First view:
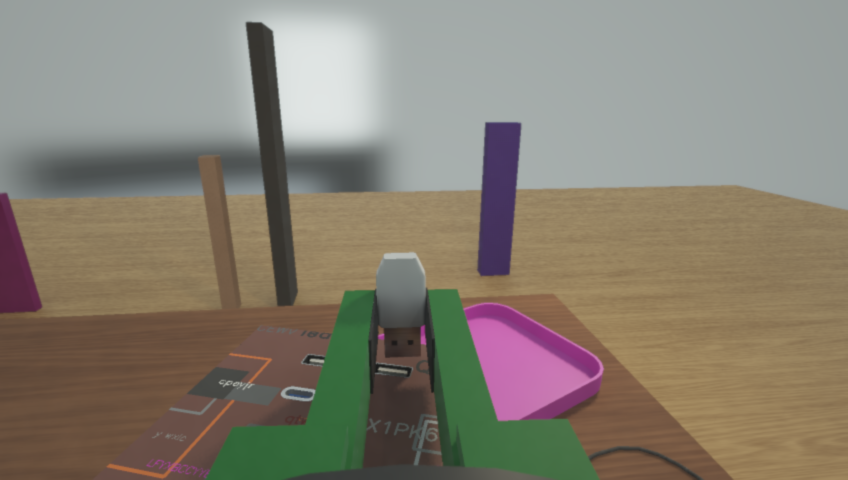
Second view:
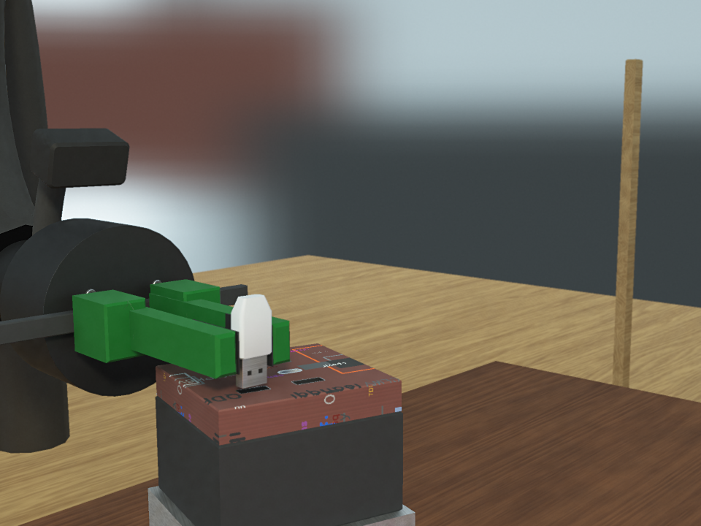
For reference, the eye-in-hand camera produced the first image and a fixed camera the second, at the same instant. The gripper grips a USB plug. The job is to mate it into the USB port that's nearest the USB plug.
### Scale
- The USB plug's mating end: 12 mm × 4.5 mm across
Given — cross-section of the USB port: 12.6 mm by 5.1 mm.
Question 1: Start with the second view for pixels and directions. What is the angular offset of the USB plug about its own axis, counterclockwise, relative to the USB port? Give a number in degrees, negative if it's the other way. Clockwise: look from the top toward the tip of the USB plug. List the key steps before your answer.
Across its tip, its midline runs from (239, 387) to (263, 382)
Matched to the USB port, that would run from (237, 387) to (265, 383)
So it's rolled about 14° counterclockwise
Final answer: +14

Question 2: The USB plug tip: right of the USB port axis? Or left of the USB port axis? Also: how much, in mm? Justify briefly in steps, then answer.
Tip at (251, 385), USB port at (253, 389)
Gap along the axis ≈ 3.5 mm
Pushed straight in, it lands at (251, 393)
Its miss has a component of 1.4 px left
Scale that way ≈ 2.57 px/mm
Offset = 1.4 / 2.57 = 0.5 mm
Final answer: left, 0.5 mm

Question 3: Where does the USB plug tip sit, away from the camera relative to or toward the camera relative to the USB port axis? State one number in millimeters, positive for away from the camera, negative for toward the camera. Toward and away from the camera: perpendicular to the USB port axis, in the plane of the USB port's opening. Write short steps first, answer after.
The second view: tip at (251, 385), USB port at (253, 389)
The first view: tip at (402, 353), USB port at (392, 370)
Let g be the gap along the axis, d the offset away from the second view's camera, and s the offset to the right in the second view
s ≈ -0.5 mm
In the second view it looks 1.9 mm out along the axis: 0.96 g + 0.28 d = 1.9
In the first view it looks 5.1 mm out along the axis: 0.81 g - 0.46 d + 0.37 s = 5.1
Solving: g = 3.5 mm, d = -5.3 mm
Final answer: -5.3
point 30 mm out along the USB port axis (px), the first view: (390, 286)
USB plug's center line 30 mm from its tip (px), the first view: (400, 270)
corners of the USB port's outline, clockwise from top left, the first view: (375, 363), (412, 367), (409, 377), (371, 372)
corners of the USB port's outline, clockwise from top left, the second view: (235, 390), (265, 385), (270, 389), (240, 393)
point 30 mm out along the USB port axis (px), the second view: (251, 315)
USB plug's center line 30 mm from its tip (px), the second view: (251, 309)
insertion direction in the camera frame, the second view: [0.00, 0.99, 0.15]
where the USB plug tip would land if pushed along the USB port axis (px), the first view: (403, 362)
